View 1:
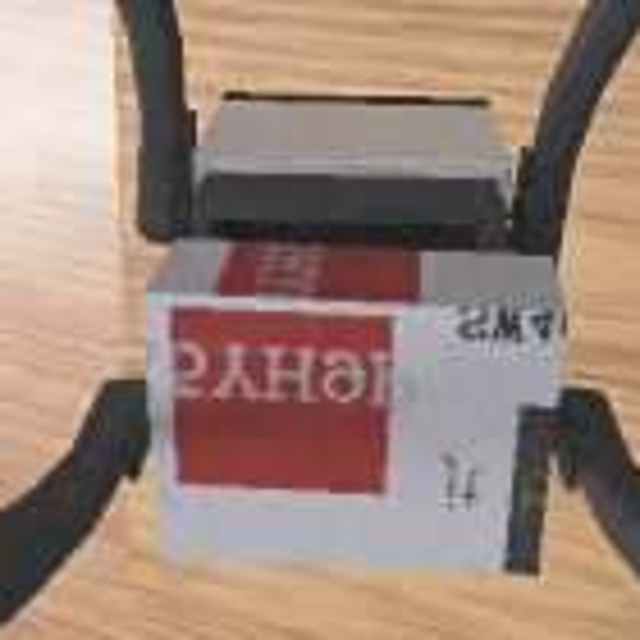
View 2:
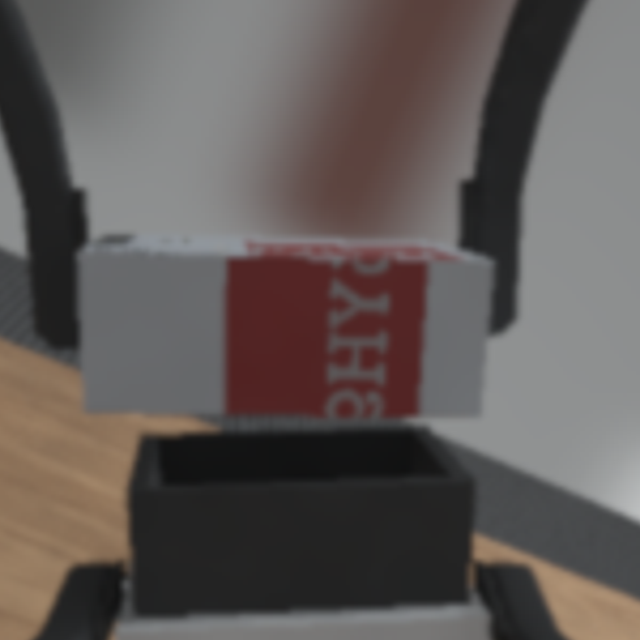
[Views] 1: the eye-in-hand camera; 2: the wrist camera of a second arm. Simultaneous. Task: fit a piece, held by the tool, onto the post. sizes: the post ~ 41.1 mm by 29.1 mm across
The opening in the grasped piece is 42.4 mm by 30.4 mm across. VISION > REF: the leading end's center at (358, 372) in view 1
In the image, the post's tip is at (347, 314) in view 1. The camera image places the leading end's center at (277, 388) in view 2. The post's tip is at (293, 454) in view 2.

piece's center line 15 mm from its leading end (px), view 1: (351, 427)
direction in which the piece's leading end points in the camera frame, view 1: [0.05, -0.41, 0.91]
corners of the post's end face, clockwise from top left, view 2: (139, 433), (427, 425), (476, 480), (125, 492)
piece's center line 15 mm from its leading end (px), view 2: (279, 271)
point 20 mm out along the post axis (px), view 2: (291, 297)
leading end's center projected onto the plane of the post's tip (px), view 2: (277, 446)
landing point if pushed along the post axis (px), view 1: (359, 347)

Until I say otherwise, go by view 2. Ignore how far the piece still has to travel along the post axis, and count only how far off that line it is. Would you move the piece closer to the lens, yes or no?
Yes

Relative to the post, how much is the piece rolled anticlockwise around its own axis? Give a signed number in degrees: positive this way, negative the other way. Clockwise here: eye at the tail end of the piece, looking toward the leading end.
-0.6

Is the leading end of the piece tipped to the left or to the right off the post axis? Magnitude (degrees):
left, 2.2°

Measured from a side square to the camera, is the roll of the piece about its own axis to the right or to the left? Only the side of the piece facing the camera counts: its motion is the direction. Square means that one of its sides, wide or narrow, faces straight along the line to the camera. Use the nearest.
right
